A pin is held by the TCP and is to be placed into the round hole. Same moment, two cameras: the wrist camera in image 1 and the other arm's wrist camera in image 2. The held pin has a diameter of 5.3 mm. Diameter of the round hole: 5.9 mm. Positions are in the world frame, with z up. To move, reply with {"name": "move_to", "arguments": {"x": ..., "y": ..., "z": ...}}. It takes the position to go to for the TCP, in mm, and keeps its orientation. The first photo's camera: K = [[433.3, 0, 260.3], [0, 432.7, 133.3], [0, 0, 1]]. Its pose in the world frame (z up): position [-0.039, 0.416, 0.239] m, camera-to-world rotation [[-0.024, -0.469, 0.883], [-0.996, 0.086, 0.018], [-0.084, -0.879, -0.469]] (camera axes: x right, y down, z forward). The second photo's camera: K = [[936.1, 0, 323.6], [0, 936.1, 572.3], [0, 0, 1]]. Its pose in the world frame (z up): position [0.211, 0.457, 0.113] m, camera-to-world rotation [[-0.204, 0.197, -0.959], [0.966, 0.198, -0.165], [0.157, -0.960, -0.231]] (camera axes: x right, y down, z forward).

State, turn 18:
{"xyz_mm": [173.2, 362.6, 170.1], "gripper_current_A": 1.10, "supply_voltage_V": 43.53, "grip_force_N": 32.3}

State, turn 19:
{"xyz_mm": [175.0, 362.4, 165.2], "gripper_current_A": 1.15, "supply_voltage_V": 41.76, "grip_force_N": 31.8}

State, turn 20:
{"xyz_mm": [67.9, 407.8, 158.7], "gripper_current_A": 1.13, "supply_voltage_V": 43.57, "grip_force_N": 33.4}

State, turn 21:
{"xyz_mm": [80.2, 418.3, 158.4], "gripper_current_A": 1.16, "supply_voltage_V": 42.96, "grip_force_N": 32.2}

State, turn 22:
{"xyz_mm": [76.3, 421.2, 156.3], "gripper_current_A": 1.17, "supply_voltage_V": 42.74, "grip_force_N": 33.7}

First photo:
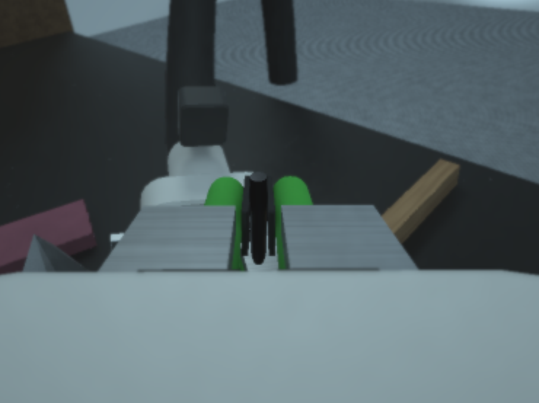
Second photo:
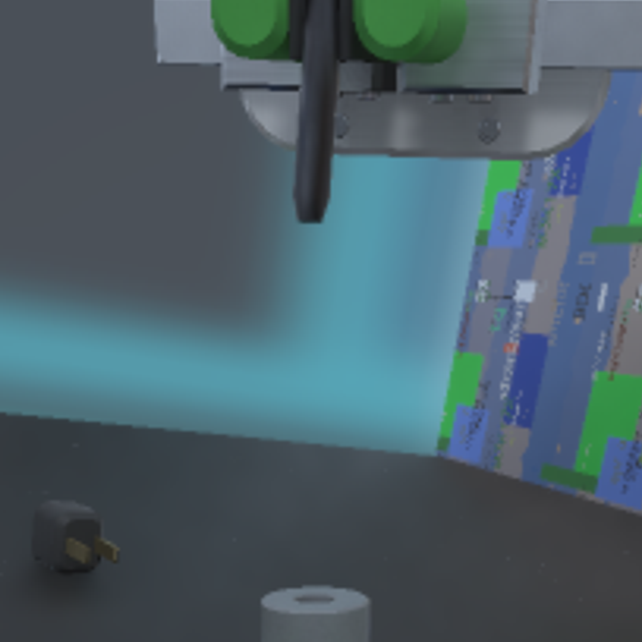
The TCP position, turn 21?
[80.2, 418.3, 158.4]
